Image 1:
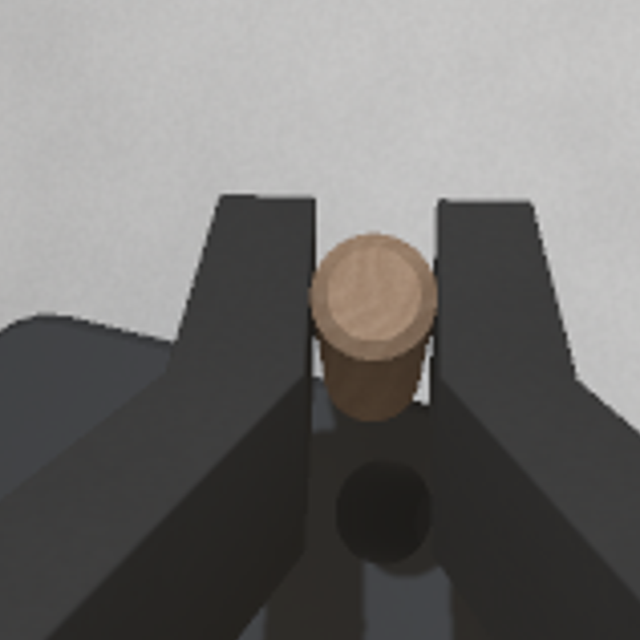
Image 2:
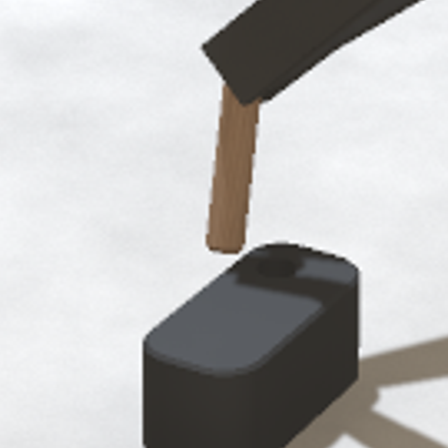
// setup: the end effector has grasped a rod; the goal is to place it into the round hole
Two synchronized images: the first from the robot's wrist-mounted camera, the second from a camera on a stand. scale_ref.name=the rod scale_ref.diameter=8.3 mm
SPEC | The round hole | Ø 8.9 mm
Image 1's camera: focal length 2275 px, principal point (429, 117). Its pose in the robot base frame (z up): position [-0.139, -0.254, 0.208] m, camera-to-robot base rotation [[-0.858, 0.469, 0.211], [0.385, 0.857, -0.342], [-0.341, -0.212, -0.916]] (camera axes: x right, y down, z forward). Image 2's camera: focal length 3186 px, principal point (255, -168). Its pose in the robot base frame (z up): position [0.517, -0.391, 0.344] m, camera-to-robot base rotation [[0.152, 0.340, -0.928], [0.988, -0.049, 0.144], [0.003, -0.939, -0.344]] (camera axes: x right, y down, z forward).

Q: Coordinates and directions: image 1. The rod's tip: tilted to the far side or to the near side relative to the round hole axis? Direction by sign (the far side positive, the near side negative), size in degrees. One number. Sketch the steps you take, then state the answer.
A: Tip at (372, 373)
30 mm back along its center line: (373, 330)
If it were straight, that would be at (223, 329)
The difference has a component of 134.2 px to the near side
At about 12.47 px/mm, that's 134.2 / 12.47 = 10.8 mm
Its rear end leans asin(10.8 / 30) = 21° that way, so its tip points to the far side
So: 21
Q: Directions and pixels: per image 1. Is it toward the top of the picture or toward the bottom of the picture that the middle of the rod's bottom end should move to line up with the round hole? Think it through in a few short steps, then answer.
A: Tip at (372, 373), round hole at (383, 511)
Gap along the axis ≈ 2.3 mm
Pushed straight in, it lands at (381, 376)
Its miss has a component of 131.3 px toward the top of the picture
Scale that way ≈ 11.75 px/mm
Offset = 131.3 / 11.75 = 11.2 mm
So: Down
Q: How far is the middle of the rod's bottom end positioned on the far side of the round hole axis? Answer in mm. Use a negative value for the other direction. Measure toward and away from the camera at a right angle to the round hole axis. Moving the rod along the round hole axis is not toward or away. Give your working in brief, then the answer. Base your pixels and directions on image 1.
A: Image 1: tip at (372, 373), round hole at (383, 511)
Image 2: tip at (224, 251), round hole at (276, 268)
Let g be the gap along the axis, d the offset away from image 1's camera, and s the offset downward in image 1
s ≈ -11.2 mm
In image 1 it looks 2.7 mm out along the axis: 0.36 g + 0.93 d + 0.07 s = 2.7
In image 2 it looks 3.3 mm out along the axis: 0.88 g - 0.41 d - 0.22 s = 3.3
Solving: g = 2.3 mm, d = 2.9 mm
So: 2.9
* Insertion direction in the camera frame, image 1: [0.34, 0.21, 0.92]
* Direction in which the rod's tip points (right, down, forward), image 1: [-0.03, 0.21, 0.98]
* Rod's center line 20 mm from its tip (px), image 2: (234, 157)
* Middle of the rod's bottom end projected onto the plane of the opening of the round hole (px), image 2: (224, 261)
